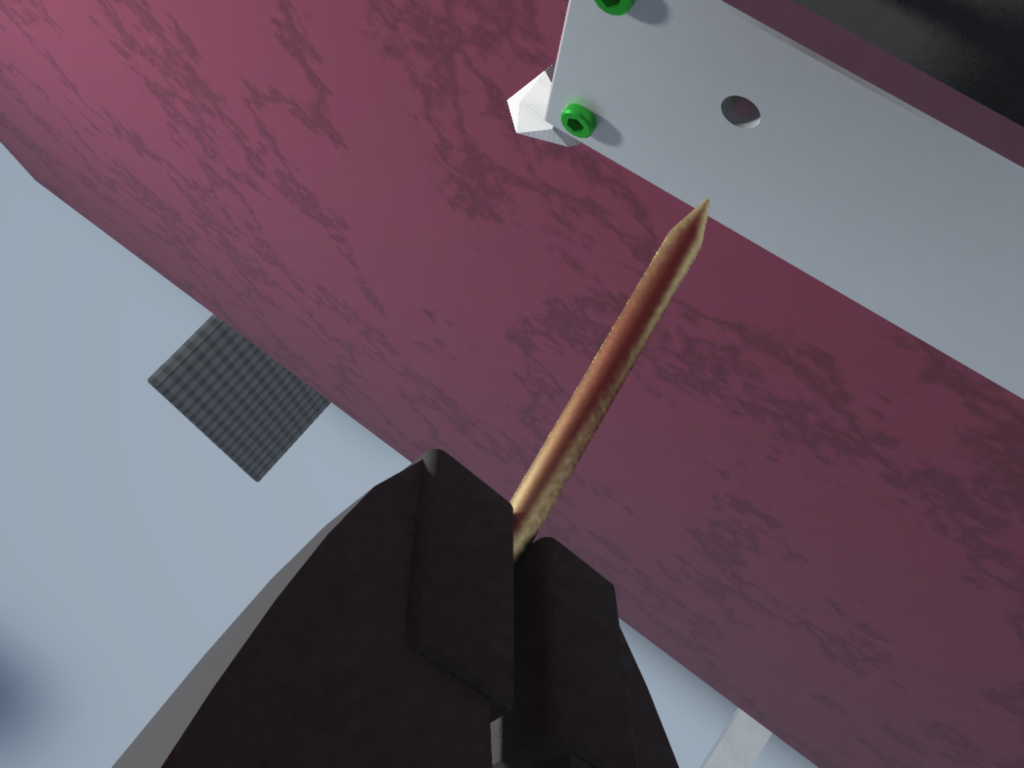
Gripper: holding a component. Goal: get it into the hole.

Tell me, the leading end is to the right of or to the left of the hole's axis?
Right
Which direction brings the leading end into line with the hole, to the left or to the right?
Left
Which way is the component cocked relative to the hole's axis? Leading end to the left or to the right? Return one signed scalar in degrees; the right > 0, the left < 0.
-1
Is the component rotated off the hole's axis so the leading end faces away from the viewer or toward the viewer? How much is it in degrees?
1 degree toward
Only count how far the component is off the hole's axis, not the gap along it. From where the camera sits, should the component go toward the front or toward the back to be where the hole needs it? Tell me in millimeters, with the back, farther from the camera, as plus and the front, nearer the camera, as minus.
+4.3 mm
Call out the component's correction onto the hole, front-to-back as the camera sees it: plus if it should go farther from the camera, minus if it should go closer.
+4.3 mm
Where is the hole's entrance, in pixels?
(740, 112)
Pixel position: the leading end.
(708, 200)
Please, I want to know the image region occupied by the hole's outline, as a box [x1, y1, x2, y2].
[721, 95, 760, 128]
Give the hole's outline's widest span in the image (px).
42
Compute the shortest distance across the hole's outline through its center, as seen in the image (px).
29
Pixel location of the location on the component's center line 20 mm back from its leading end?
(622, 347)
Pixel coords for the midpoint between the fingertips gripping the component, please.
(500, 541)
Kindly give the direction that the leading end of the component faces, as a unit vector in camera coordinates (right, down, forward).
[0.50, -0.81, 0.29]
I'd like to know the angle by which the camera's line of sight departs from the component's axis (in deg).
57
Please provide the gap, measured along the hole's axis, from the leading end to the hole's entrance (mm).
15.7
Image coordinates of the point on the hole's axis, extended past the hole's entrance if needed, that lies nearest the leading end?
(679, 209)
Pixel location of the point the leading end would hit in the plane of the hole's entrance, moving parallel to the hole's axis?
(770, 99)
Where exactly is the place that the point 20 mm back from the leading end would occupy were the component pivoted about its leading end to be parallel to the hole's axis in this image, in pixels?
(619, 343)
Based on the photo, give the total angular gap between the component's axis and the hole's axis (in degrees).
2
